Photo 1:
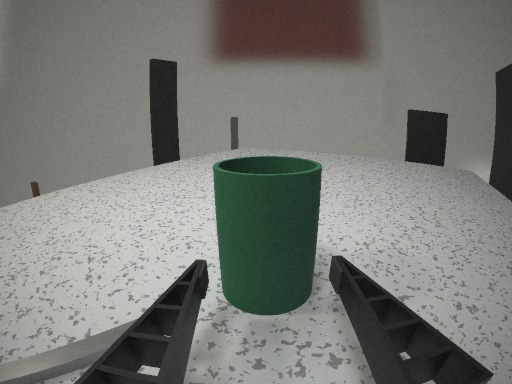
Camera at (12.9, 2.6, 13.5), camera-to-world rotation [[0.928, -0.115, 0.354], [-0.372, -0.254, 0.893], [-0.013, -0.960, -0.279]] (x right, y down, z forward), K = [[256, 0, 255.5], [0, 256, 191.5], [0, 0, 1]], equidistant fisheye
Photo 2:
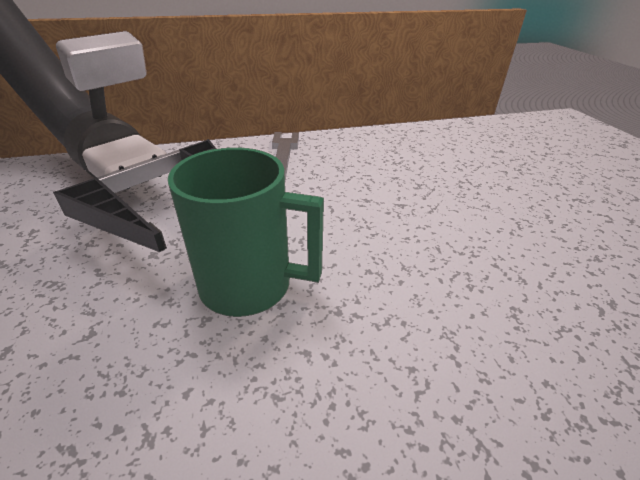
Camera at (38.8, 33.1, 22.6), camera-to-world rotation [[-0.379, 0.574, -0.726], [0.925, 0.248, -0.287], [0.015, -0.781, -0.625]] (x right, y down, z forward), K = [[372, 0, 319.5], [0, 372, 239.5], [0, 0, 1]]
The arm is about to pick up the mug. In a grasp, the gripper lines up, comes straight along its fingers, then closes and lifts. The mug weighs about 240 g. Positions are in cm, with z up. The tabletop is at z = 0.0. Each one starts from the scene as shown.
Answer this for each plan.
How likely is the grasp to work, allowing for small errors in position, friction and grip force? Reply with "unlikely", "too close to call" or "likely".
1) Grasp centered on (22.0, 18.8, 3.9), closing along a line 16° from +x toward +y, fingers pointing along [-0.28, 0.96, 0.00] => unlikely
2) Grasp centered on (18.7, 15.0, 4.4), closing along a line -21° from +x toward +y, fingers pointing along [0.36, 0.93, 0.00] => unlikely
